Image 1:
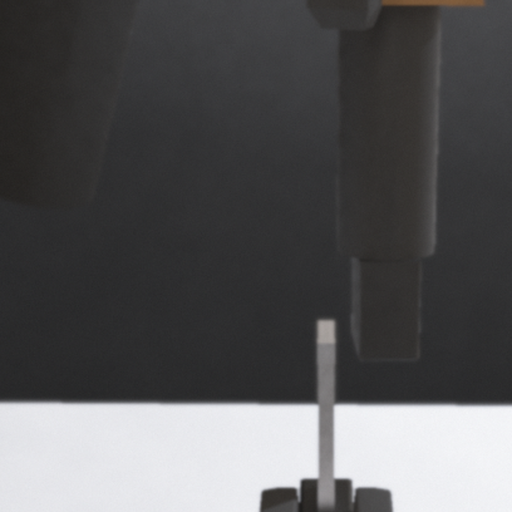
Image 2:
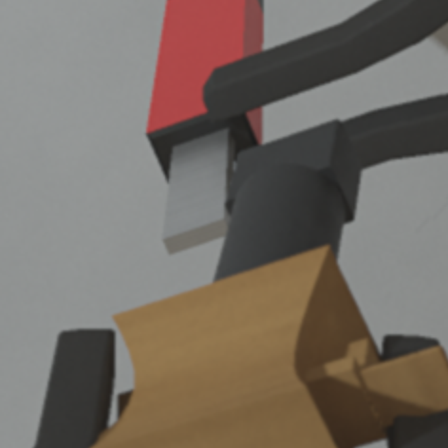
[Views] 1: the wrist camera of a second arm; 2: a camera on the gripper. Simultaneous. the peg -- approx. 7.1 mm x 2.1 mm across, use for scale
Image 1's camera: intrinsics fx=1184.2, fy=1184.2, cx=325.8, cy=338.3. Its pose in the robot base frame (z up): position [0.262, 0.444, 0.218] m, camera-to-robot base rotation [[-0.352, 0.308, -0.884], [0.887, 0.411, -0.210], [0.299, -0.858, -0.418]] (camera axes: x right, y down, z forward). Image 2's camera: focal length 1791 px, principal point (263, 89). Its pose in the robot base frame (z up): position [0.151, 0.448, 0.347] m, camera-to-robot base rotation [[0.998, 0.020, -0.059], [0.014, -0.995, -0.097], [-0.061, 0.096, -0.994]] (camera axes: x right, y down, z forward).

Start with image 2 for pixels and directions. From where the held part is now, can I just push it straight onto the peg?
No. Swing the held part's back end 7° to the right and 3° nearer to the camera, pivoting on its leading end. Roll it 3° clockwise, as seen from its back end. Move the held part 10.8 mm to the left and 11.4 mm further from the camera. Then guide it straight on.

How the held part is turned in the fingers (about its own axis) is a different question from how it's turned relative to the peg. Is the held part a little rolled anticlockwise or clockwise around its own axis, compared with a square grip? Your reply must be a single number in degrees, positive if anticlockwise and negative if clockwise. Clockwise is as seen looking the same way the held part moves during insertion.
25
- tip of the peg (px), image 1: (326, 331)
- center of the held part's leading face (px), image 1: (383, 346)
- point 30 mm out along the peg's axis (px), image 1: (326, 87)
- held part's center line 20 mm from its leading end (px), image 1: (386, 166)
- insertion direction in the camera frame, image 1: [0.00, 0.92, 0.39]
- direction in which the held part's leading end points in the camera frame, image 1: [0.00, 0.96, 0.27]
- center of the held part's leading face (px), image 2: (300, 160)
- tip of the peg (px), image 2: (196, 237)
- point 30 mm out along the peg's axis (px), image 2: (184, 388)
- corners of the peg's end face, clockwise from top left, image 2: (162, 239), (223, 218), (230, 234), (169, 255)
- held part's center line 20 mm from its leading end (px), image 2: (279, 258)
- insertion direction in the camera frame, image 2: [0.00, -0.39, 0.92]
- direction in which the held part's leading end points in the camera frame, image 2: [0.12, -0.42, 0.90]
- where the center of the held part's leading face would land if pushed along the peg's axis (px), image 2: (300, 143)
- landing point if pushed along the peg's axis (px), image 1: (383, 380)

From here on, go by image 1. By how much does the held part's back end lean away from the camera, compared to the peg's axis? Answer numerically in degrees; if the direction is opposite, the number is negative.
7

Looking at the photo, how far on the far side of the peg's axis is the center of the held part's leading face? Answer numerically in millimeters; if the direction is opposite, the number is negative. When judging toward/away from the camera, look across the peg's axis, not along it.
-14.1

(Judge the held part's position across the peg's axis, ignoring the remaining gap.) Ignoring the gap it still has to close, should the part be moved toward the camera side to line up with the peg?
No
